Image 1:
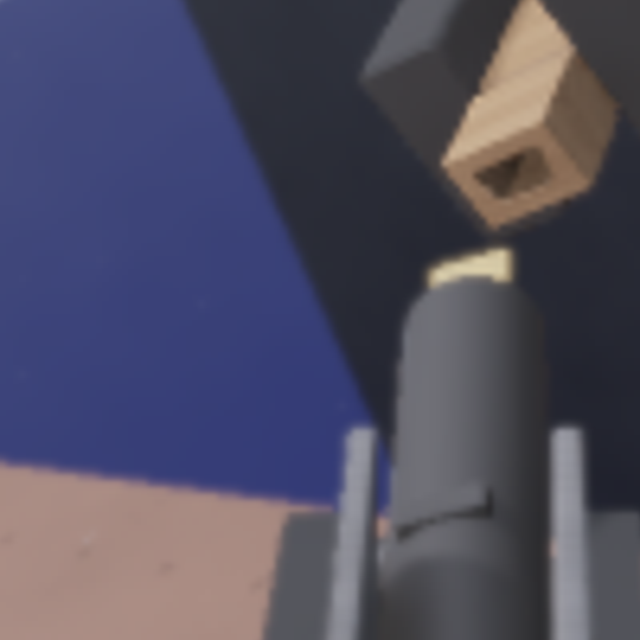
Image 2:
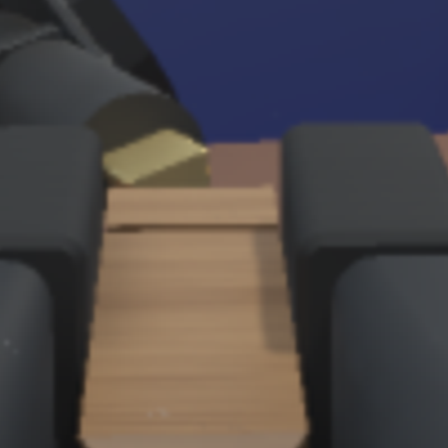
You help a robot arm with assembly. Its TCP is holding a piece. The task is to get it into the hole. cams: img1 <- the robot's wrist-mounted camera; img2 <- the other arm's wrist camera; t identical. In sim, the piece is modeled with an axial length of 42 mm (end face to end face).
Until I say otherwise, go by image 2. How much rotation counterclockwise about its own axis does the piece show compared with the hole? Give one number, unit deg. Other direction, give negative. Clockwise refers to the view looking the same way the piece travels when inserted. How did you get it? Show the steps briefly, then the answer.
Across its tip, its midline runs from (135, 199) to (213, 166)
Matched to the hole, that would run from (132, 186) to (215, 179)
So it's rolled about 18° clockwise
Answer: -18
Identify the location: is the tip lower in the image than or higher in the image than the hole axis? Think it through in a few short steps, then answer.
Tip at (174, 182), hole at (191, 241)
Gap along the axis ≈ 11.3 mm
Pushed straight in, it lands at (173, 230)
Its miss has a component of 10.8 px up in the image
Scale that way ≈ 17.61 px/mm
Offset = 10.8 / 17.61 = 0.6 mm
Answer: Higher
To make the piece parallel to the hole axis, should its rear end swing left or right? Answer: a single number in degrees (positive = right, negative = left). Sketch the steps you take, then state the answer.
Tip at (174, 182)
30 mm back along its center line: (39, 98)
If it were straight, that would be at (176, 82)
The difference has a component of 136.4 px left
At about 14.39 px/mm, that's 136.4 / 14.39 = 9.5 mm
Its rear end leans asin(9.5 / 30) = 18° that way, so its tip points right
Answer: 18
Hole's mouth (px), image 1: (516, 175)
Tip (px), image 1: (476, 272)
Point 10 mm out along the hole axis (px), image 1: (475, 270)
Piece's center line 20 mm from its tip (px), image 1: (470, 465)
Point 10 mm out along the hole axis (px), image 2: (191, 197)
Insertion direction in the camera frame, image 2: [0.06, 0.22, -0.97]
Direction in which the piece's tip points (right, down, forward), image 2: [0.38, 0.18, -0.91]
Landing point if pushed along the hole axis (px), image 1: (522, 164)
